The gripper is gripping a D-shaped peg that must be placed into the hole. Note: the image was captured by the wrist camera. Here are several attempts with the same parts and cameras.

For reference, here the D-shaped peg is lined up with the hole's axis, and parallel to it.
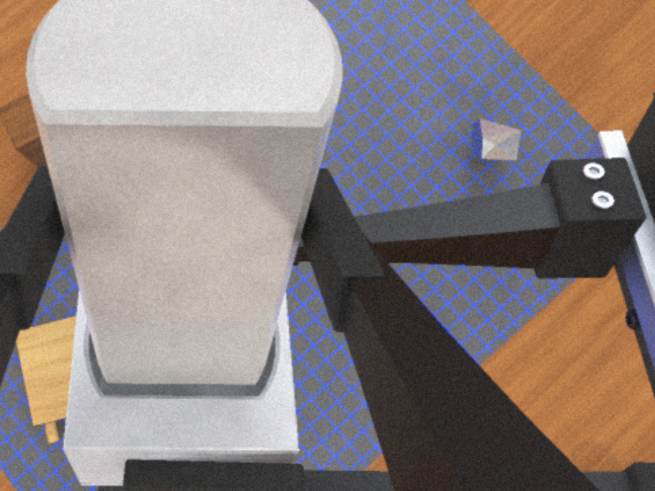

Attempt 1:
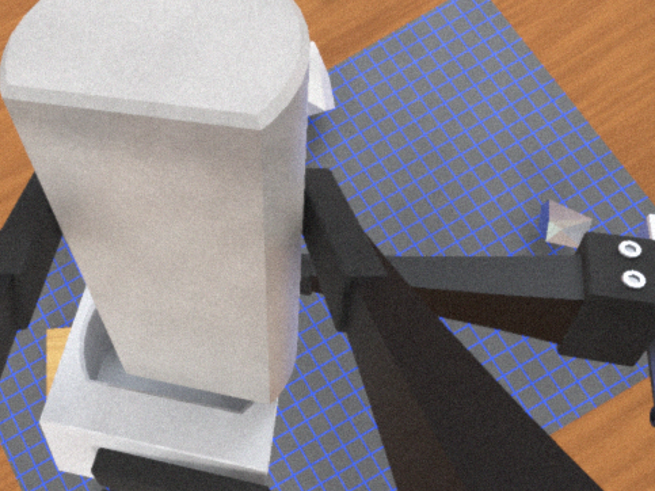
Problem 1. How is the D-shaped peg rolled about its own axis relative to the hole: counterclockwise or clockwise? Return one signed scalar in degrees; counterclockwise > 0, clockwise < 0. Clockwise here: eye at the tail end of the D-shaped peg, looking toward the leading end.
-3
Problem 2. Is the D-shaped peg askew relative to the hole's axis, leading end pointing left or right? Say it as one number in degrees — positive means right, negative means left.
7
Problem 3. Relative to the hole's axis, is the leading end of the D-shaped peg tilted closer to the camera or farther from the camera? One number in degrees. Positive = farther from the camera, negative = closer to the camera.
2

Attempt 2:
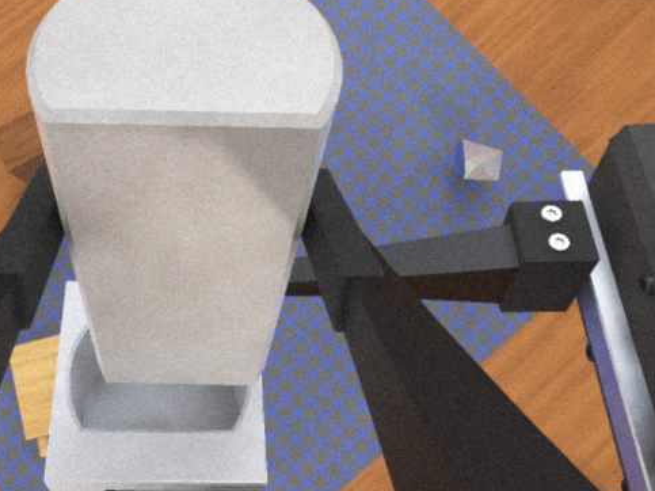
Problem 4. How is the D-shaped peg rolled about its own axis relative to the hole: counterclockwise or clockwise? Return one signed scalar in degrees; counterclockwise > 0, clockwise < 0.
-1
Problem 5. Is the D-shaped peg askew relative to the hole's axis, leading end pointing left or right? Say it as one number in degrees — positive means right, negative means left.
0
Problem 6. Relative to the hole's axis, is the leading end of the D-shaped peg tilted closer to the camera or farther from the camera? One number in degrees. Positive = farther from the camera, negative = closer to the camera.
0

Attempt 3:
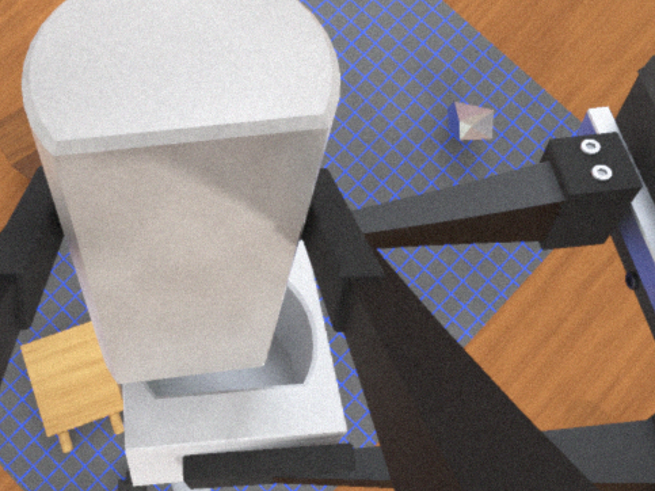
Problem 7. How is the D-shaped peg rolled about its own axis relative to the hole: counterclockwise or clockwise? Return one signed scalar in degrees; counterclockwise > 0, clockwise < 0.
2
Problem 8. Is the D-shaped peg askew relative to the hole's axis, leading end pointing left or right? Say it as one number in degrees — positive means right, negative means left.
1
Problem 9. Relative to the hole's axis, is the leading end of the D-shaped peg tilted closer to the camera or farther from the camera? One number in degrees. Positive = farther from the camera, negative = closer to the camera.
3

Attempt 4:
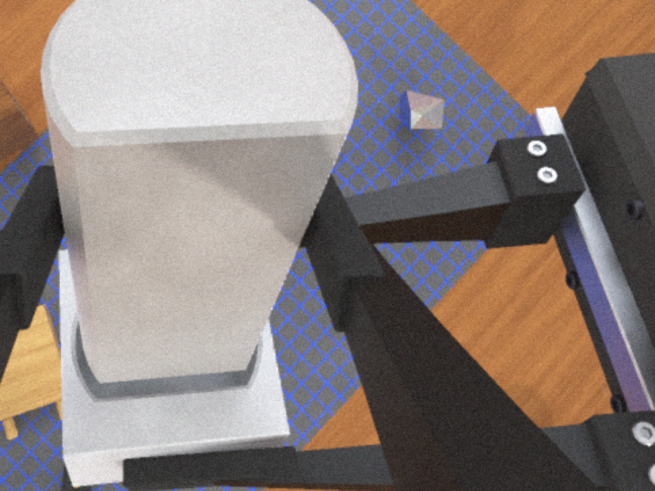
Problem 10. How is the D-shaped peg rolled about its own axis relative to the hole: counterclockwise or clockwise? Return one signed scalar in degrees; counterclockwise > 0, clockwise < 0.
0
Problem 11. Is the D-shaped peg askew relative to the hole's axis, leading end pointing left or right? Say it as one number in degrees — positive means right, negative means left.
0
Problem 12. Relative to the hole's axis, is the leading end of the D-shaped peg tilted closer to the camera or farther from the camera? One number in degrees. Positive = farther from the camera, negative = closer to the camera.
0

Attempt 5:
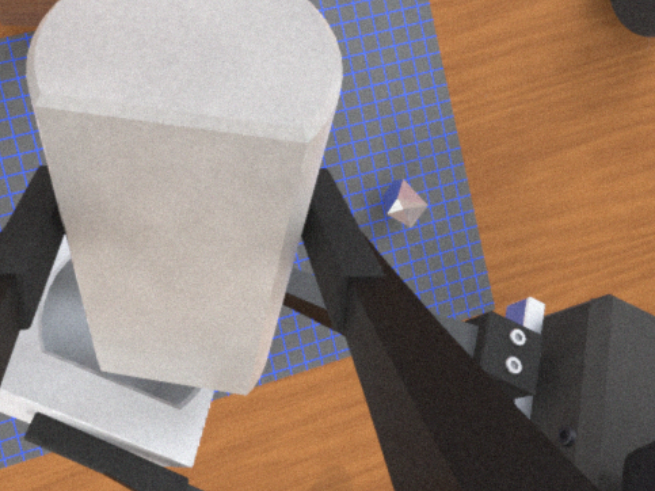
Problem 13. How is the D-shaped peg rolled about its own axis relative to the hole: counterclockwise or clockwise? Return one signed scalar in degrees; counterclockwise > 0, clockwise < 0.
6
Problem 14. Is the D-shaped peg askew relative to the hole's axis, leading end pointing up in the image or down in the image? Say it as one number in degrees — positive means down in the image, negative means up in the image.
22
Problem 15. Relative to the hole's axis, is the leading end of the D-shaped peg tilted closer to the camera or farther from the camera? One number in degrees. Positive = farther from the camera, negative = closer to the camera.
16

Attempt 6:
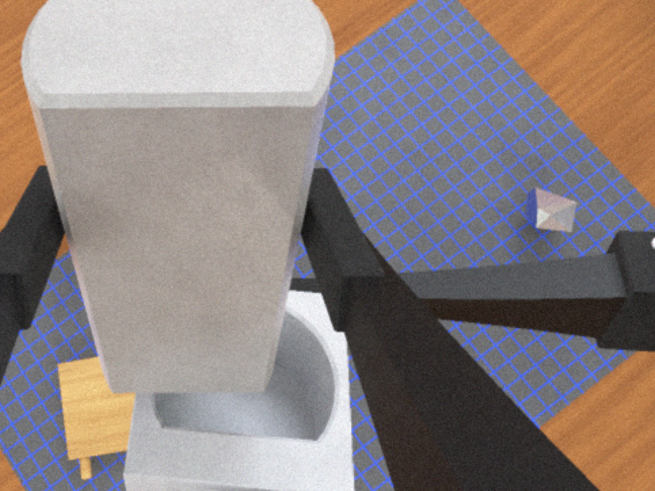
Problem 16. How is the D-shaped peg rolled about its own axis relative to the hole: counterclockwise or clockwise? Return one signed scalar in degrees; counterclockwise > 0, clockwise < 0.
5
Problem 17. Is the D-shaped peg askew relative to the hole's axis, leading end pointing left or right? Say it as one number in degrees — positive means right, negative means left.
1
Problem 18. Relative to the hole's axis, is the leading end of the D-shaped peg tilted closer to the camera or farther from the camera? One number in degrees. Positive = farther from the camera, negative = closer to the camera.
1

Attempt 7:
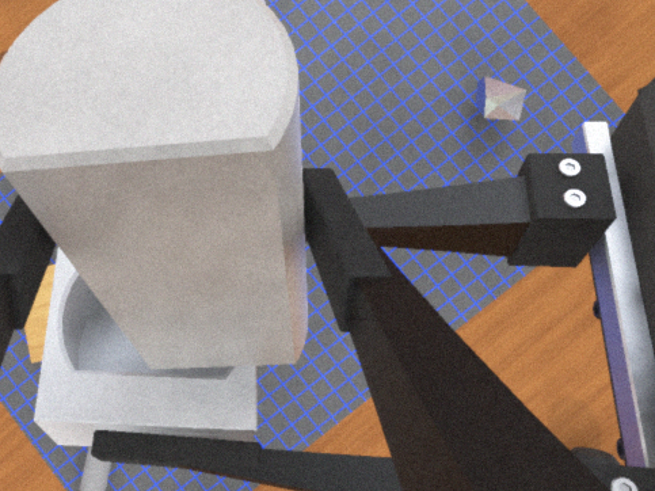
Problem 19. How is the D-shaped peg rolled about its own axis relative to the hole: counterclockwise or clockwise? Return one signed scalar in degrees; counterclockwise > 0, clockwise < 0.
2
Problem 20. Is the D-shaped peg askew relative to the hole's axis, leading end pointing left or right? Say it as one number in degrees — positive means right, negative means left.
10
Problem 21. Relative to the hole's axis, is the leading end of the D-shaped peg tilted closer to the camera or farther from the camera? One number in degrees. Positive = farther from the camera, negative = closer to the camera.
-1
